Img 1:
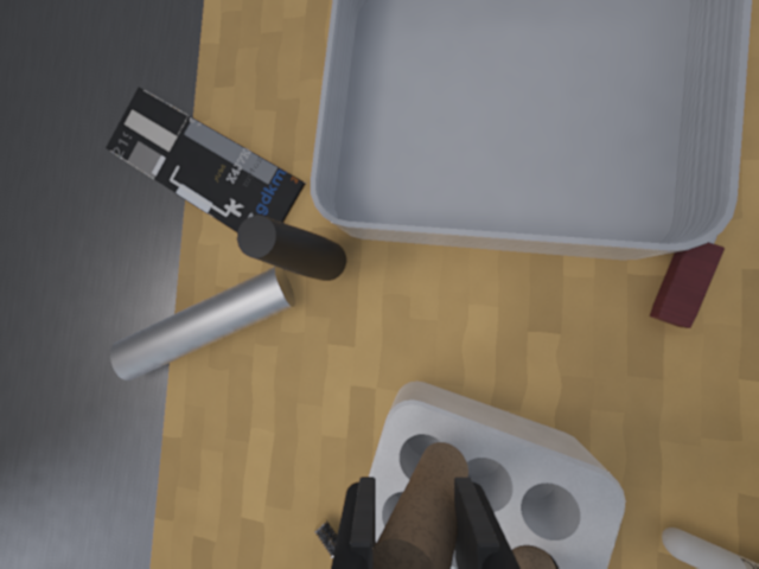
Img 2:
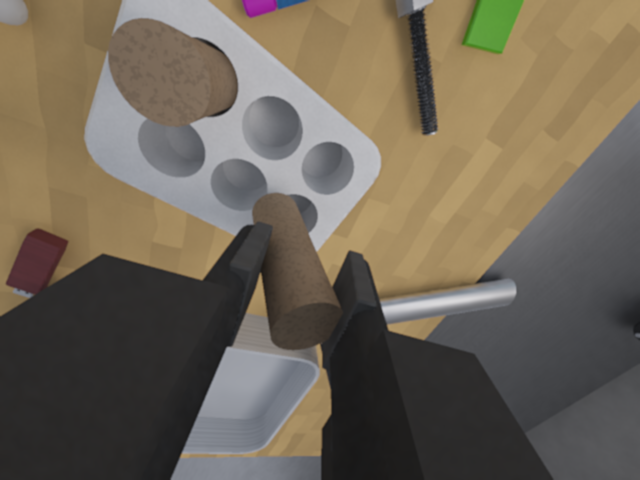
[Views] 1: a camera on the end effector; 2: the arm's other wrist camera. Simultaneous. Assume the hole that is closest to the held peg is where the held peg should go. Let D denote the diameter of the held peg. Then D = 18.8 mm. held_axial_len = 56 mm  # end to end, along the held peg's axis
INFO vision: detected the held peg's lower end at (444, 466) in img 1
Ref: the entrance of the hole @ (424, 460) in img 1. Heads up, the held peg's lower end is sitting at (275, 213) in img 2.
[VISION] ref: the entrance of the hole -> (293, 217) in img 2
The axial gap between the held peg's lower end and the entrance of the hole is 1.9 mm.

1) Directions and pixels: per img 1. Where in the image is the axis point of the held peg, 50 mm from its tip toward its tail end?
(410, 564)
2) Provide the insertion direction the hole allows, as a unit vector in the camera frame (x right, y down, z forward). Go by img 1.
[0.18, 0.05, 0.98]
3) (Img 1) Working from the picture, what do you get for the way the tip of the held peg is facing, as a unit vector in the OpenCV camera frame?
[0.35, 0.10, 0.93]
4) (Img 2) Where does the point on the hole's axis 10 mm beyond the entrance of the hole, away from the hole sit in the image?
(294, 228)
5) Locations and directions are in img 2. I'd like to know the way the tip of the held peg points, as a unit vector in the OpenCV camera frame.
[-0.30, -0.59, 0.75]
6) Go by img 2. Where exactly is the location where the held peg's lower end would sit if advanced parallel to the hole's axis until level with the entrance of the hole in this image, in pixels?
(275, 211)
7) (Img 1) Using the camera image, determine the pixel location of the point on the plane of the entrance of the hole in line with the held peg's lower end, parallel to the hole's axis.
(444, 463)
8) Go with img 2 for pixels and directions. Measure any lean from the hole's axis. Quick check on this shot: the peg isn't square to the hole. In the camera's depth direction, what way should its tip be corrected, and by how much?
Away from the camera, 5.5°
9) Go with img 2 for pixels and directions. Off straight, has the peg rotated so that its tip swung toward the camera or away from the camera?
Toward the camera
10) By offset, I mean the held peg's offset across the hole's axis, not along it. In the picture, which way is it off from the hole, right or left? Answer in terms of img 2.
left
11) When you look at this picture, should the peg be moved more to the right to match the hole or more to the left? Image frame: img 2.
right
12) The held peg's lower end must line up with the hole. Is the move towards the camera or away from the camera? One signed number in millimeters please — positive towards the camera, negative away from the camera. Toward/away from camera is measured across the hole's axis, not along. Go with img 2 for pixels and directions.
-2.9
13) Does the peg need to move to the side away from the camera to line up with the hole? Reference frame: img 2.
Yes
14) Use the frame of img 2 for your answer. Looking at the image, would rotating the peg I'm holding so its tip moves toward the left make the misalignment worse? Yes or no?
Yes
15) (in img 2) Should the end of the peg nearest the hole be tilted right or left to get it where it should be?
right
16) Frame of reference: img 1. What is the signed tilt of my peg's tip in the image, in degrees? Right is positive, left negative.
10.6°
